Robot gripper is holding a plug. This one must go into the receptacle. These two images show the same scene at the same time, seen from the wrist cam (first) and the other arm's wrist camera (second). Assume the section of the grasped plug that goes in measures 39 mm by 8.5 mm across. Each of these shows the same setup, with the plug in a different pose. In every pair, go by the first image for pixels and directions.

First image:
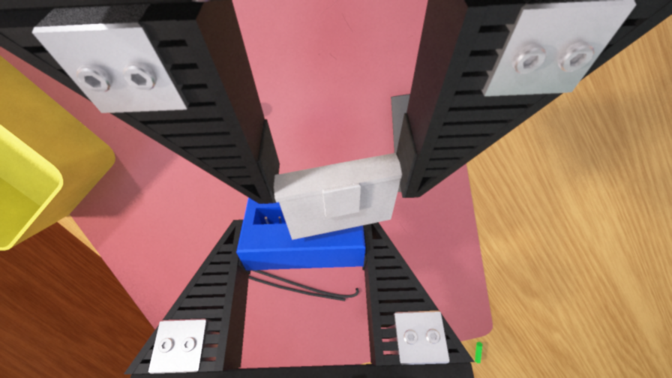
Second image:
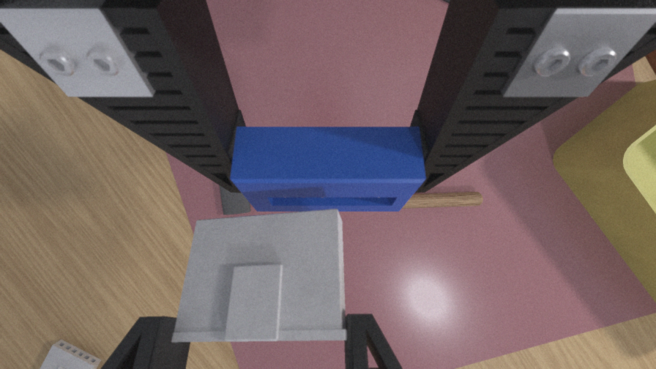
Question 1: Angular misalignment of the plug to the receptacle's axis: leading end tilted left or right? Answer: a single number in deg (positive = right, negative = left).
1
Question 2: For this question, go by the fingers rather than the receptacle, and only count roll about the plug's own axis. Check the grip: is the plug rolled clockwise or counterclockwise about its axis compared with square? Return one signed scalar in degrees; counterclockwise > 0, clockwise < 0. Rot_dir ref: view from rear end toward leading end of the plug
10
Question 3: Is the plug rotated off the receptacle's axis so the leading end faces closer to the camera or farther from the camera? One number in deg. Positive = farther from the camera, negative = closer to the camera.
6
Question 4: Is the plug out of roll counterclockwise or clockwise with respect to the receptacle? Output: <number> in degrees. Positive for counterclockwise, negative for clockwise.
10
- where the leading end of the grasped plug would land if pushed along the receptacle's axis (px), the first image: (340, 231)
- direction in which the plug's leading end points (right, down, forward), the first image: [0.03, 0.57, 0.82]
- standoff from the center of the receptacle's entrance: 8.2 mm

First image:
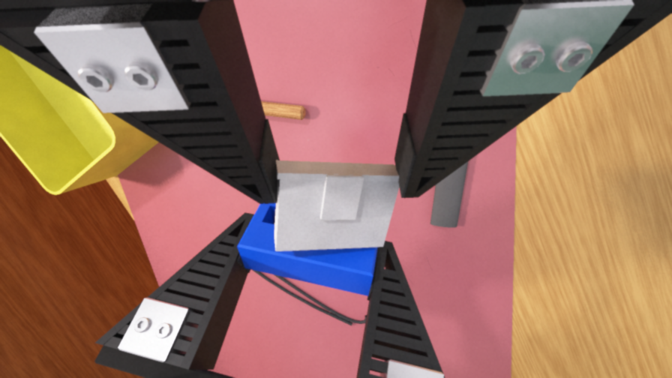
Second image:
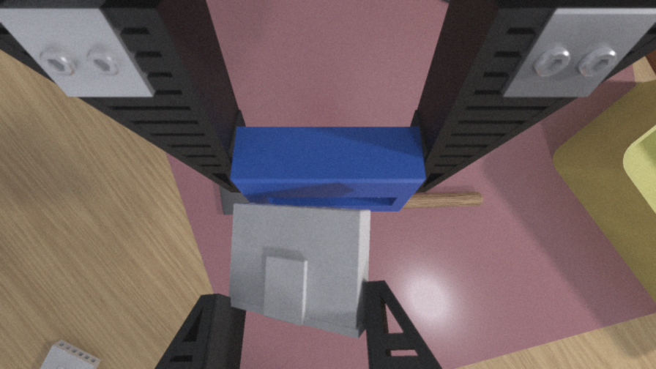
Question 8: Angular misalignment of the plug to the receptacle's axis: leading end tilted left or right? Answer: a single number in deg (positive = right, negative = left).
-7
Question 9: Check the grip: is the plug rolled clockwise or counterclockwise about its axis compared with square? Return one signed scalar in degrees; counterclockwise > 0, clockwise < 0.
12
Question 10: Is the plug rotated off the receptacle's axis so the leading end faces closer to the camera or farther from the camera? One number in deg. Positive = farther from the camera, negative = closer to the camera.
-17
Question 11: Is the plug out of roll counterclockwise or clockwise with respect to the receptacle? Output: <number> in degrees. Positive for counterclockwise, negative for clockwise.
24
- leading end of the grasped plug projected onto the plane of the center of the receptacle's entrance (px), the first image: (329, 248)
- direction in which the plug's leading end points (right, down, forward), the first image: [-0.14, 0.87, 0.47]
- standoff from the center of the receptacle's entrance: 4.5 mm

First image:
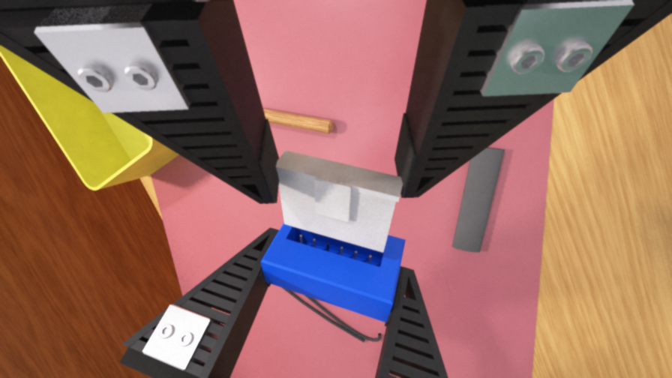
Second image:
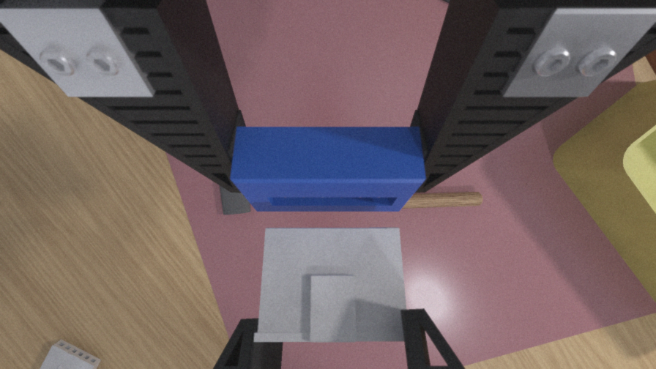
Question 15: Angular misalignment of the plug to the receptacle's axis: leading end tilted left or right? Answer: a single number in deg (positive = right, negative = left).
0
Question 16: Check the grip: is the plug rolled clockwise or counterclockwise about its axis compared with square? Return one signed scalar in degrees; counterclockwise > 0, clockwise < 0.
-20
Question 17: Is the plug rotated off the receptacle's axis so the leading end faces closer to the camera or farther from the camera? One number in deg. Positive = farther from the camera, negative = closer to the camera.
0
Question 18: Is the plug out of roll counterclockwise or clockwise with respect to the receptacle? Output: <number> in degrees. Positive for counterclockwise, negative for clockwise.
0
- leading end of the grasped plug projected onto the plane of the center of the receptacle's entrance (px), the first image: (335, 243)
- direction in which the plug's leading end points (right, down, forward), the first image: [-0.03, 0.71, 0.71]
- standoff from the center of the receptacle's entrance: 9.2 mm

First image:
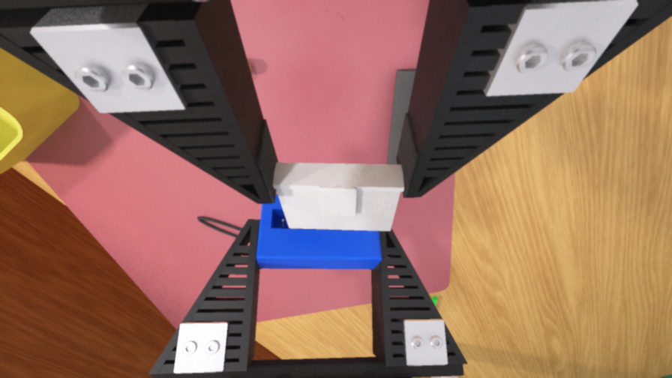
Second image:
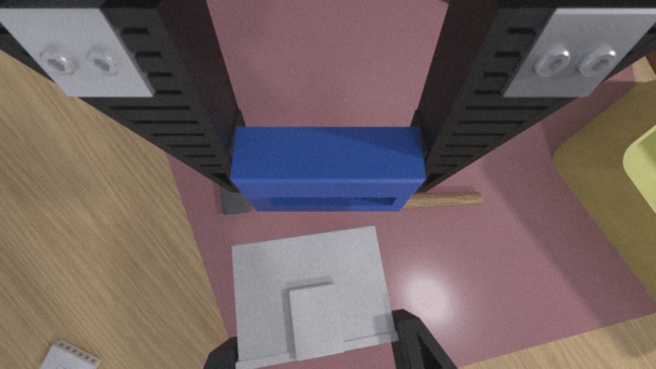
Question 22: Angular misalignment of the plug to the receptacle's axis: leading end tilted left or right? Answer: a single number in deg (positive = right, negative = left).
10
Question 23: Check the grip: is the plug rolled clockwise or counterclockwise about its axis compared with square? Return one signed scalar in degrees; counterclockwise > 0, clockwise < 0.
-4
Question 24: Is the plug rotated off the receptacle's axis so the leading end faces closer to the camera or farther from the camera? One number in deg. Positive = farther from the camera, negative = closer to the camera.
-3
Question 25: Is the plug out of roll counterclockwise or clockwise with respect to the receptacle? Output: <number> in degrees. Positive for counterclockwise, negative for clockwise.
-4
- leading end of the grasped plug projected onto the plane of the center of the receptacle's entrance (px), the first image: (336, 231)
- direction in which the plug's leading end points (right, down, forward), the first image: [0.03, 0.57, 0.82]
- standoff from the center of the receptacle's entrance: 12.0 mm

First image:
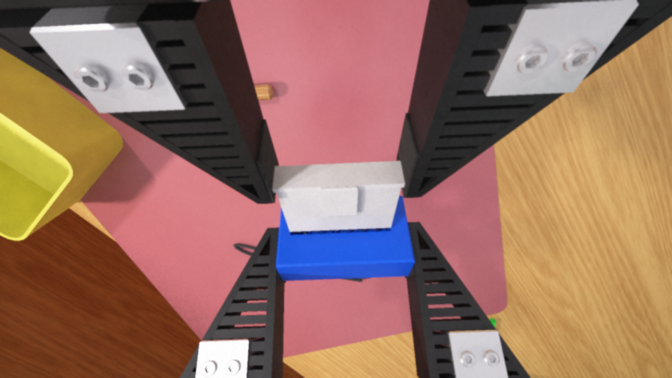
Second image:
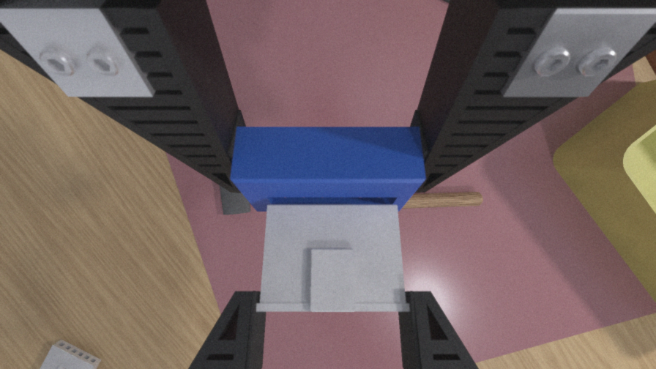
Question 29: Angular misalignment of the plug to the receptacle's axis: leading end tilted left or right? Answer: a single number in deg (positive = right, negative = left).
0
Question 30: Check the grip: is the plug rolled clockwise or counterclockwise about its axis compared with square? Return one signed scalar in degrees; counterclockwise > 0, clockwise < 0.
0
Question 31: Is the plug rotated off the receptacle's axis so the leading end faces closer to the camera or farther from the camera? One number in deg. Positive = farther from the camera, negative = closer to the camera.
0
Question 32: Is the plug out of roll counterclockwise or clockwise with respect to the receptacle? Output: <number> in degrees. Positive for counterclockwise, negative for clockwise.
0
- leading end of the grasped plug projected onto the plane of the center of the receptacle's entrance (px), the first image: (340, 222)
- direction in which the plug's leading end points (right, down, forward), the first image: [0.03, 0.57, 0.82]
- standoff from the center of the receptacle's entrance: 2.2 mm

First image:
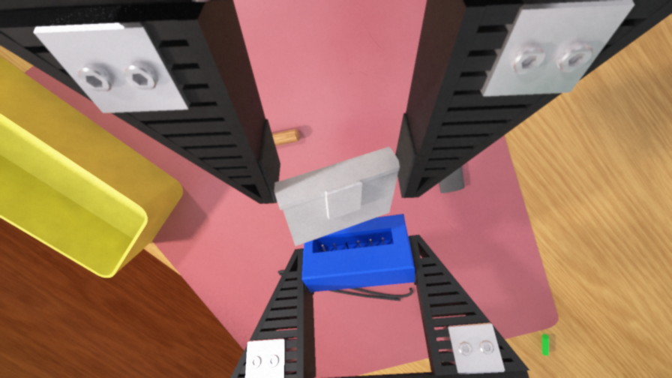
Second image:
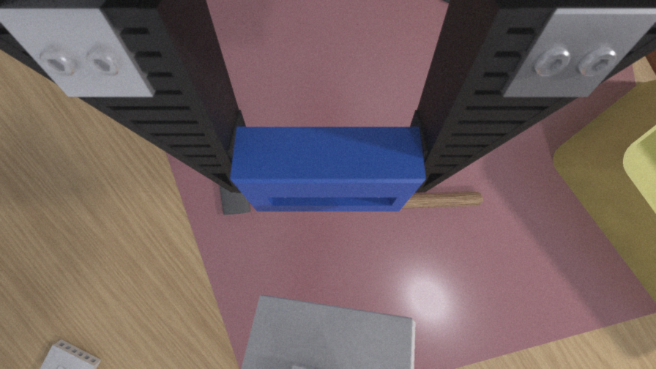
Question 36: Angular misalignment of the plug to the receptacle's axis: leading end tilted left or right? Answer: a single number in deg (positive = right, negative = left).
-8
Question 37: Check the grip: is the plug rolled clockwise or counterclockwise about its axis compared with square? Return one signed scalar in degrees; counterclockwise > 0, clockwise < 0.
19
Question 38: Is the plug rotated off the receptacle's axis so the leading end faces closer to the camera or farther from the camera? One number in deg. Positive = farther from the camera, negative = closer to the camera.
7
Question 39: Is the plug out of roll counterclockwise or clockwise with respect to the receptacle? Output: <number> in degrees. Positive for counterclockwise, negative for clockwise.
19
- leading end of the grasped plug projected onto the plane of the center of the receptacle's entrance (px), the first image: (352, 255)
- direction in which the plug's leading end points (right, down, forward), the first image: [0.03, 0.57, 0.82]
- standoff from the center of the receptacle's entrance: 30.6 mm
